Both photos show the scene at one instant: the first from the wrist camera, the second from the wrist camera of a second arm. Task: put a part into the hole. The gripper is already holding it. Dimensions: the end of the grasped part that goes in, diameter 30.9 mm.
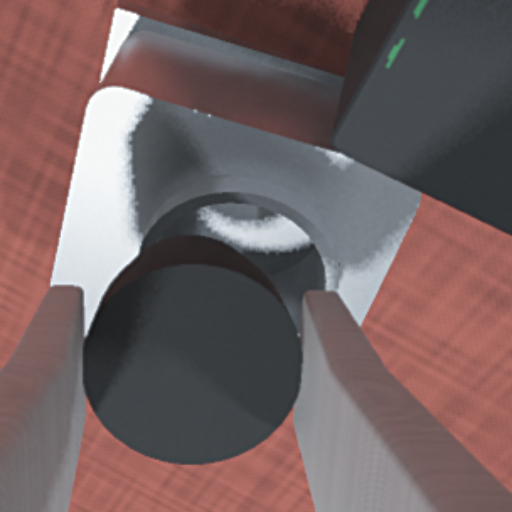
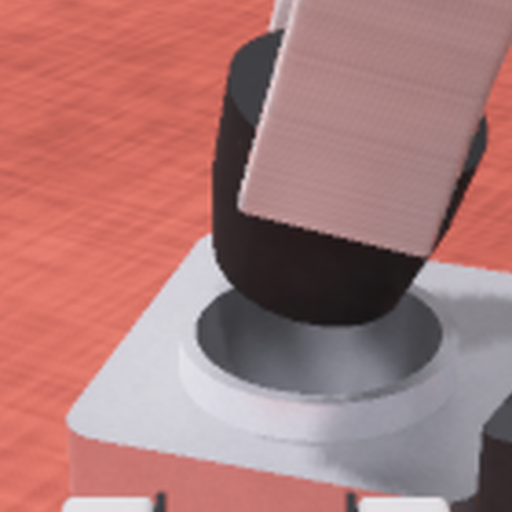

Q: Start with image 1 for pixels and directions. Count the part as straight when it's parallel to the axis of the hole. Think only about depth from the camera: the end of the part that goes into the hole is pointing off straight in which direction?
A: Away from the camera
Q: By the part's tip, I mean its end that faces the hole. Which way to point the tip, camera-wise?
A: Toward the camera.
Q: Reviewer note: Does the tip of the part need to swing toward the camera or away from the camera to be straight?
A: The tip needs to swing 14.6° toward the camera.
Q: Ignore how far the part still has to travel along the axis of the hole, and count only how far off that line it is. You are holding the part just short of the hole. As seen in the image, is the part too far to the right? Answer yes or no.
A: No
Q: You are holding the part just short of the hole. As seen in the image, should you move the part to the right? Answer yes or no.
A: Yes
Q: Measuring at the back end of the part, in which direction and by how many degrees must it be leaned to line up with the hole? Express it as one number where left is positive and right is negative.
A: +6.2°
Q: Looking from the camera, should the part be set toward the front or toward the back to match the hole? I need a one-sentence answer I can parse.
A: It should be set toward the front.
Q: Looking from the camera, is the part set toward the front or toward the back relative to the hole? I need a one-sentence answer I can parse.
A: It is set toward the back.
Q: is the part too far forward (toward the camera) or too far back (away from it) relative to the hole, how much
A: too far back, 2.6 mm
